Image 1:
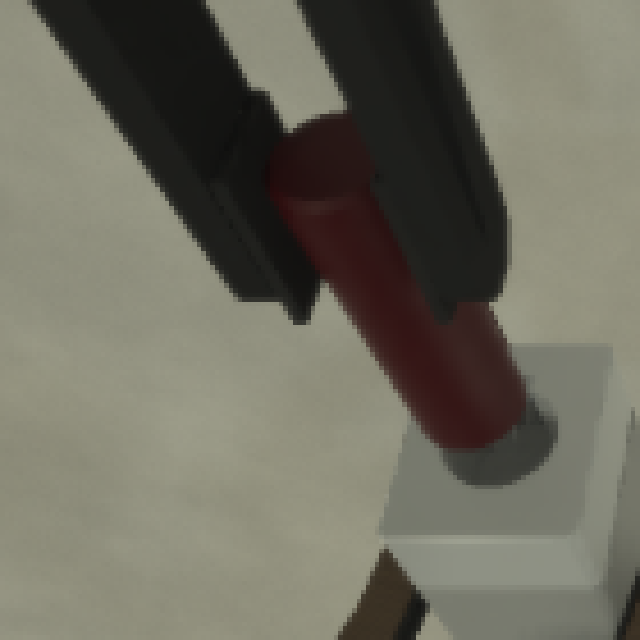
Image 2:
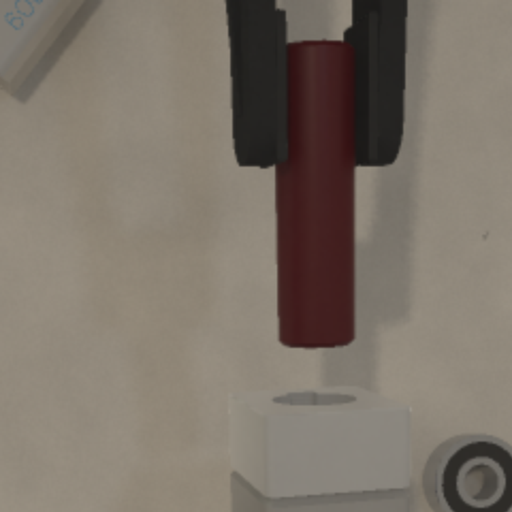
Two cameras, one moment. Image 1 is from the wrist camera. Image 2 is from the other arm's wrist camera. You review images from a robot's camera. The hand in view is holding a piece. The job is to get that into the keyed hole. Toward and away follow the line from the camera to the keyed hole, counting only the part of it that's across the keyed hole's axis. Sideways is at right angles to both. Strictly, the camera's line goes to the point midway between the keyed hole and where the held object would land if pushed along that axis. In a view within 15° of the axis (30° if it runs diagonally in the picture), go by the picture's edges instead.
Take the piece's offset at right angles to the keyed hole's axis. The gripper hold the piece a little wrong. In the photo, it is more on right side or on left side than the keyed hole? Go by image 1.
Left side

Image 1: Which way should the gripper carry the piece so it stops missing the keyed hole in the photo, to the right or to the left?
It should carry it to the right.

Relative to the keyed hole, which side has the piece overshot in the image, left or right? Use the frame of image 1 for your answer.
Left

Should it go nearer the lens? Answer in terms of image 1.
No

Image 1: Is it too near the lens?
Yes

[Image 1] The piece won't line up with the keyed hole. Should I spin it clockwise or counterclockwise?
Spin it 9.1° counterclockwise.

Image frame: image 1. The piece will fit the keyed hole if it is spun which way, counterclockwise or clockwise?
counterclockwise
